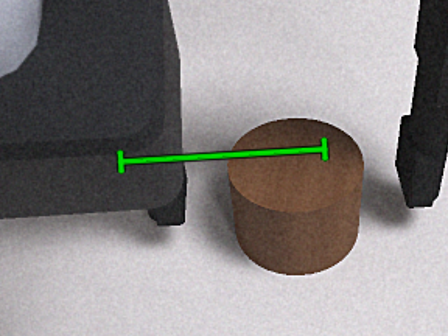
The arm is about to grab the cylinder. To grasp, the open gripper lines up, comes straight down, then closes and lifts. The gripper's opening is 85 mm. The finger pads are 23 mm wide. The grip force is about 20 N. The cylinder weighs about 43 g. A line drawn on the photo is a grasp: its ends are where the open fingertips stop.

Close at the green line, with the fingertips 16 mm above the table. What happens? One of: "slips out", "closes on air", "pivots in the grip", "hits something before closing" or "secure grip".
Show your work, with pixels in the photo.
Open fingertips: [120, 161] and [324, 149]
Way in: a finger hits the cylinder at [332, 133].
Answer: hits something before closing
